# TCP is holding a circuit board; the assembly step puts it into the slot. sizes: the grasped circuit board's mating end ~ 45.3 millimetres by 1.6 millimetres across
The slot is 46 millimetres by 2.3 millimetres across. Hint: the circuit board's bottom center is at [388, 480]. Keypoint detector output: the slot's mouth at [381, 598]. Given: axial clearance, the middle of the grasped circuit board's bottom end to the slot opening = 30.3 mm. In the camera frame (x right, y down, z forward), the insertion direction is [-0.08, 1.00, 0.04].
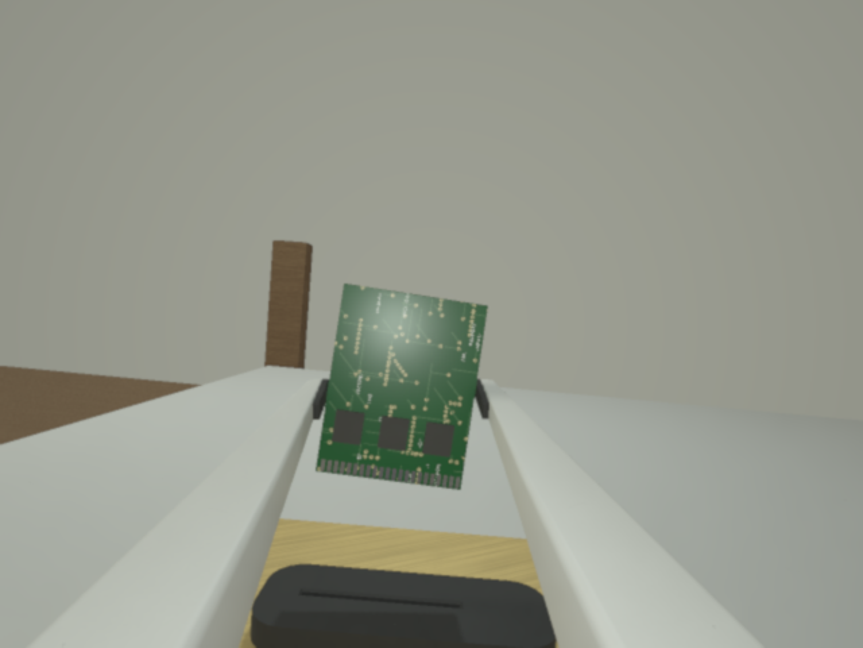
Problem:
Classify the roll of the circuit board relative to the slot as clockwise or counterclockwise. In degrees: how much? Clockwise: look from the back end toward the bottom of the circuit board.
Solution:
4 degrees counterclockwise
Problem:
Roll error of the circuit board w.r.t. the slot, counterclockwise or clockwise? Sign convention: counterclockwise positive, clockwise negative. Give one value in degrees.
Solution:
4
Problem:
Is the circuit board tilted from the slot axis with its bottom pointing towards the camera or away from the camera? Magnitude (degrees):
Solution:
3 degrees towards
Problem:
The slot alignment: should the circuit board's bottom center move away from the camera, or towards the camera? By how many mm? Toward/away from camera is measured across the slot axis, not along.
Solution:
12.2 mm towards
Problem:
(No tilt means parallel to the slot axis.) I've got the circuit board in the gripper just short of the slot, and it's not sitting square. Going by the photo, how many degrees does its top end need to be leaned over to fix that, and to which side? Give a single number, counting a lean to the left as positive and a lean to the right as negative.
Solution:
4°
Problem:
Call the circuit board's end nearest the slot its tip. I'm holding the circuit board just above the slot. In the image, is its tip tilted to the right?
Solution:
No
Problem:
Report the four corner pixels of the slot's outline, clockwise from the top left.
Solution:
[303, 589], [460, 602], [460, 607], [301, 593]
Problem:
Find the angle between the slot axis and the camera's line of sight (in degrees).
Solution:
59
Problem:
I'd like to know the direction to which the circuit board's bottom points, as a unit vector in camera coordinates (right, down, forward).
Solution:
[-0.15, 0.99, -0.01]
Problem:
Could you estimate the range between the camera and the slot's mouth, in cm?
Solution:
16.9 cm
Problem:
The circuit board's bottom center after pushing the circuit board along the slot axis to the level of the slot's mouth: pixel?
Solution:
[381, 575]
